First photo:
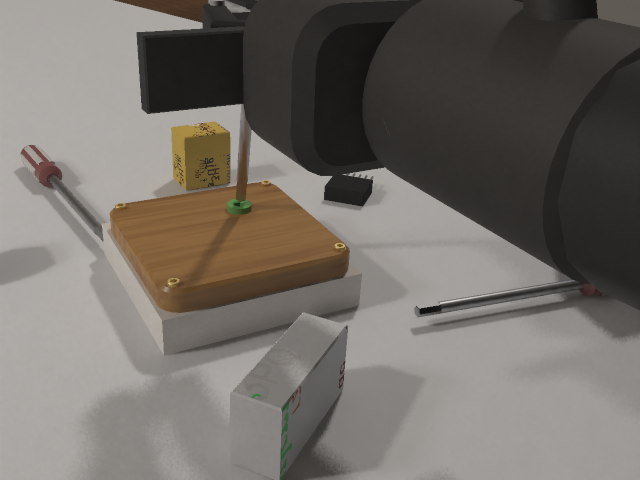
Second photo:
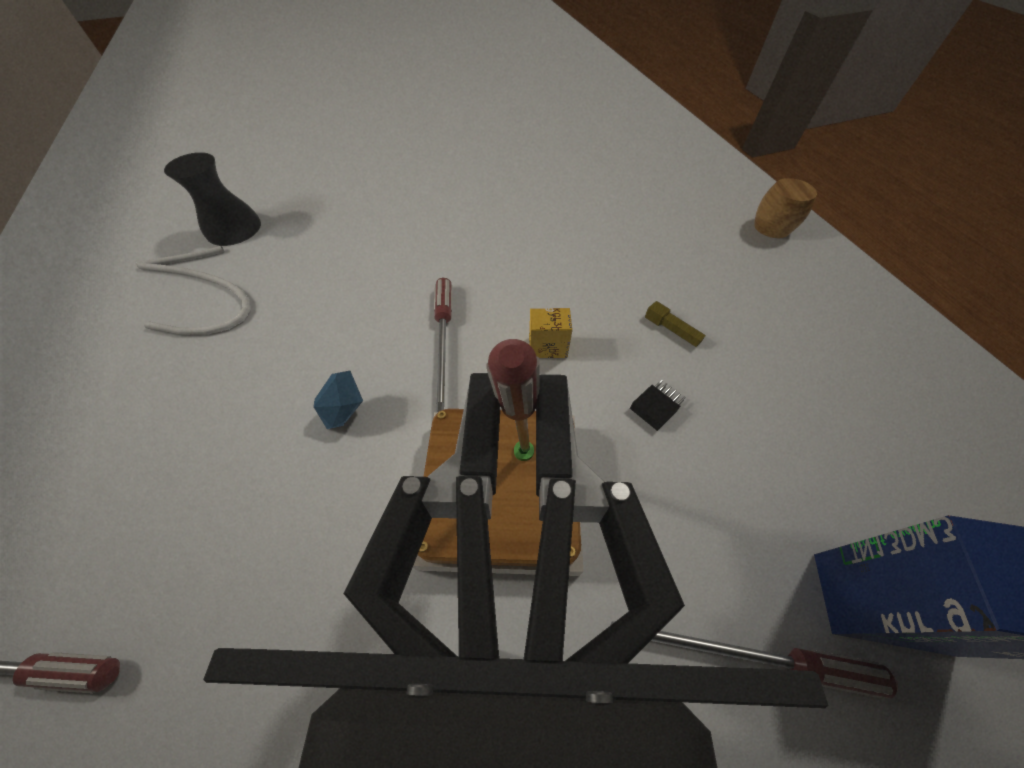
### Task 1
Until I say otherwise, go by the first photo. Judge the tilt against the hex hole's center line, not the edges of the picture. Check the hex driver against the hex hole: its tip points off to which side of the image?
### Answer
Left
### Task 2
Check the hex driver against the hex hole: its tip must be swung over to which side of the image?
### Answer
Right
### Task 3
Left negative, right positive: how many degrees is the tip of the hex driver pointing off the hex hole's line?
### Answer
-3°
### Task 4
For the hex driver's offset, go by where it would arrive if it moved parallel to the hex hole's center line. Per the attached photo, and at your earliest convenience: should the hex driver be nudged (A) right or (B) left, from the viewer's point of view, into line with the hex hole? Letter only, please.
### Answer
B
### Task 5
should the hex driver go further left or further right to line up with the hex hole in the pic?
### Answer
further left
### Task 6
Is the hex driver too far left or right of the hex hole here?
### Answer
right
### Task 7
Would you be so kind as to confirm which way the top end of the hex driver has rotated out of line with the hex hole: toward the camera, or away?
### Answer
Toward
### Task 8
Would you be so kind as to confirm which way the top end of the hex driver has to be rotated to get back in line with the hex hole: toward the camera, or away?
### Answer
Away
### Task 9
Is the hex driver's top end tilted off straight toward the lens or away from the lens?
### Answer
Toward the lens, 13 degrees.
